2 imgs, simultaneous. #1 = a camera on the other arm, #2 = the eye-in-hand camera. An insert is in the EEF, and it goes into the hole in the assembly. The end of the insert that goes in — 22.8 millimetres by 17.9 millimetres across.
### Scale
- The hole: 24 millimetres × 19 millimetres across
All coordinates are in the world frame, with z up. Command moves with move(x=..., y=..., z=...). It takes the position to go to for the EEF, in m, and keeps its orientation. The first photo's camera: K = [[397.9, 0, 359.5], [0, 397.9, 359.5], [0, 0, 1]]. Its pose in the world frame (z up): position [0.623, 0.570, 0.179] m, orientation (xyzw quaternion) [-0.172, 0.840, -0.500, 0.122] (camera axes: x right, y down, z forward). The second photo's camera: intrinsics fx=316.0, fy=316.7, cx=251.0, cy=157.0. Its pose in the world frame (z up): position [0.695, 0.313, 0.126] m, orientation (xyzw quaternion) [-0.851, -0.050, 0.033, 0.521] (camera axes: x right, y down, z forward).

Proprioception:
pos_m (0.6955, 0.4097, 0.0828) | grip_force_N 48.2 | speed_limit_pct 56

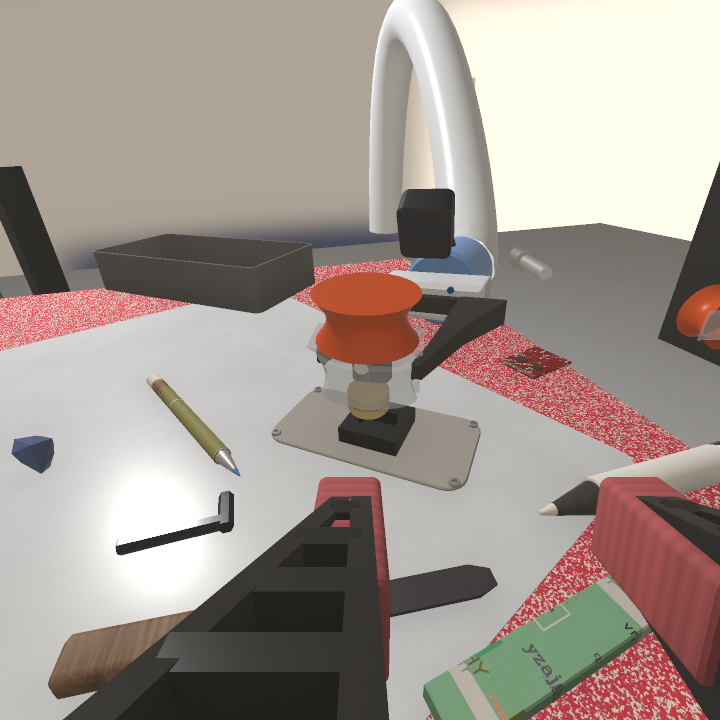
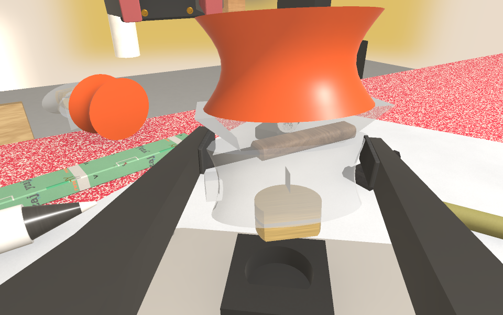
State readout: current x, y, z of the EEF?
(0.6955, 0.4097, 0.0828)
